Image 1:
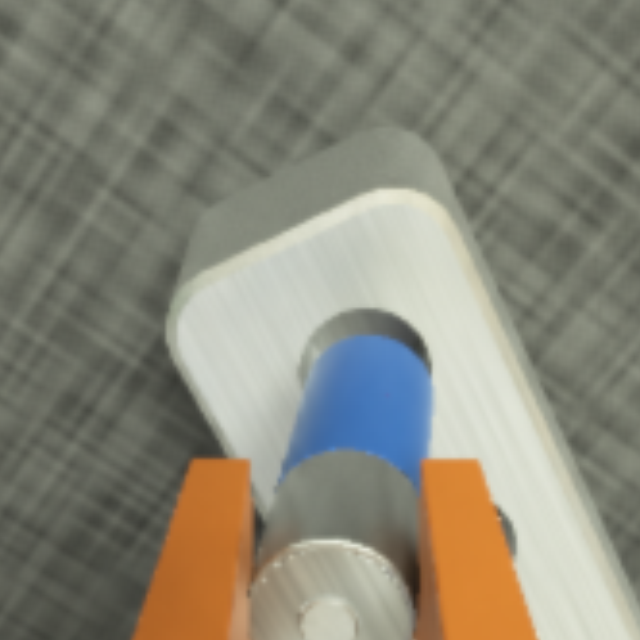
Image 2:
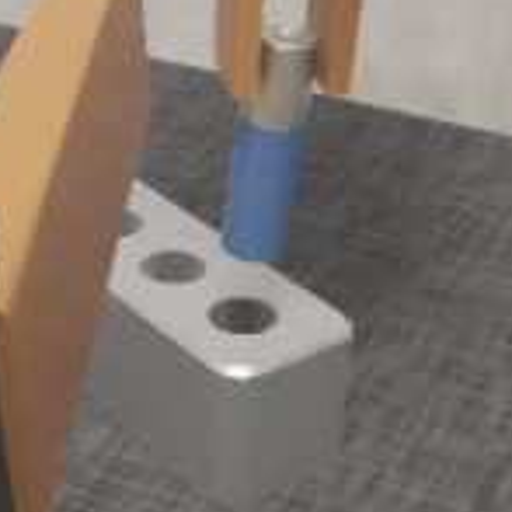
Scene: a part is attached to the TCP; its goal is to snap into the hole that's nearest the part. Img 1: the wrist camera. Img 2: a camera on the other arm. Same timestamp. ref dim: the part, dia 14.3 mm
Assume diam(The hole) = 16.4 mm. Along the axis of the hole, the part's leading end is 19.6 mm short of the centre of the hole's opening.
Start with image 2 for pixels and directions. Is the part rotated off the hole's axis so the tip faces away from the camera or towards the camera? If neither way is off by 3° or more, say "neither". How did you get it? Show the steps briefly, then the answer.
If it were straight, the part would be seen about 62° from end-on
It's seen about 63° from end-on
Its rear end leans 63 - 62 = 1° away from the camera, so its tip points towards the camera
Answer: neither

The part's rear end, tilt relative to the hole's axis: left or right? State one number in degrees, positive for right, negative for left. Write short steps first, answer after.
Tip at (252, 248)
50 mm back along its center line: (286, 34)
If it were straight, that would be at (266, 34)
The difference has a component of 19.9 px right
At about 4.81 px/mm, that's 19.9 / 4.81 = 4.1 mm
Its rear end leans asin(4.1 / 50) = 5° that way, so its tip points left
Answer: 5

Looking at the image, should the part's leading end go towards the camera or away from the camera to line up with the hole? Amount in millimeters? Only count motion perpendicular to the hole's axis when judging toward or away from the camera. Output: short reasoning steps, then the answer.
Image 2: tip at (252, 248), hole at (242, 315)
Image 1: tip at (369, 395), hole at (365, 372)
Let g be the gap along the axis, d the offset away from image 2's camera, and s the offset to the right in image 2
s ≈ 1.1 mm
In image 2 it looks 14.6 mm out along the axis: 0.86 g + 0.51 d = 14.6
In image 1 it looks 2.6 mm out along the axis: 0.36 g + 0.89 d - 0.27 s = 2.6
Solving: g = 19.8 mm, d = -4.8 mm
Answer: away, 4.8 mm

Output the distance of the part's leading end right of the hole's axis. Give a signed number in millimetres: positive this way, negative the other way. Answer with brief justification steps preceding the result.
Tip at (252, 248), hole at (242, 315)
Gap along the axis ≈ 19.6 mm
Pushed straight in, it lands at (246, 326)
Its miss has a component of 4.8 px right
Scale that way ≈ 4.45 px/mm
Offset = 4.8 / 4.45 = 1.1 mm
Answer: 1.1
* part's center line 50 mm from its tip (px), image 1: (329, 619)
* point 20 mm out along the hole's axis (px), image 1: (368, 436)
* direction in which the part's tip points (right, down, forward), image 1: [0.08, -0.48, 0.87]
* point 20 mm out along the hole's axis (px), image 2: (247, 237)
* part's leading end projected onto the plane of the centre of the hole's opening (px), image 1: (366, 335)

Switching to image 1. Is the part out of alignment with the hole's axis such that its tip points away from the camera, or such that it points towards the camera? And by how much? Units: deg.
away, 1°

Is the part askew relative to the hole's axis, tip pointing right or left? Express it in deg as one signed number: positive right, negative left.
5

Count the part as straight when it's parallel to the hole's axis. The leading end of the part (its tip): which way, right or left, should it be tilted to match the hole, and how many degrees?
Left, 5°
